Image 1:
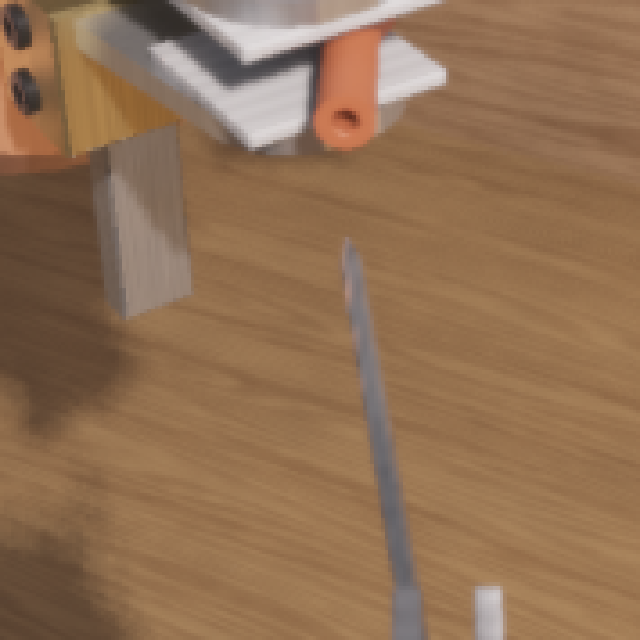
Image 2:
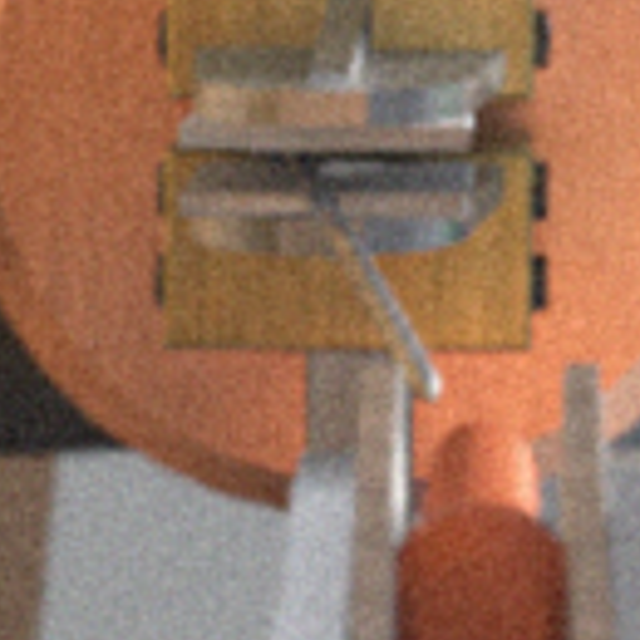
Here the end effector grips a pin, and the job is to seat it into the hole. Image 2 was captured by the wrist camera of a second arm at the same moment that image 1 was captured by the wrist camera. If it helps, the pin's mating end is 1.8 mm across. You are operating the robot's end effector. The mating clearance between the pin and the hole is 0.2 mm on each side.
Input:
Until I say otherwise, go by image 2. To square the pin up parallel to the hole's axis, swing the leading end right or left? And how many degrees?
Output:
13.0° left
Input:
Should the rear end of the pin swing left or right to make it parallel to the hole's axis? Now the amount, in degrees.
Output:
13.0° right
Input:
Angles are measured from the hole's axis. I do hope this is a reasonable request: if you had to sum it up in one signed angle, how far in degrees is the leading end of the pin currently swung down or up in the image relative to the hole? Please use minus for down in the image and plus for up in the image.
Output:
-9.2°
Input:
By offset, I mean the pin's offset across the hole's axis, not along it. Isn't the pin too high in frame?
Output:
Yes
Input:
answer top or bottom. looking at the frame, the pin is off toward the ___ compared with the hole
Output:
top
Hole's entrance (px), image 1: (345, 122)
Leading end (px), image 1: (346, 238)
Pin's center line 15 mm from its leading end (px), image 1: (372, 386)
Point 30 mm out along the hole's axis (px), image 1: (327, 337)
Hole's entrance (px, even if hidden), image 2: (481, 473)
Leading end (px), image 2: (434, 402)
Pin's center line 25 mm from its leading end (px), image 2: (355, 260)
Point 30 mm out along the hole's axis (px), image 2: (481, 354)
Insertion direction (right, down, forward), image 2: [0.00, -0.06, -1.00]
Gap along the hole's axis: 13.6 mm
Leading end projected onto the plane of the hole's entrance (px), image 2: (428, 460)
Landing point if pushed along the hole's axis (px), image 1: (353, 149)
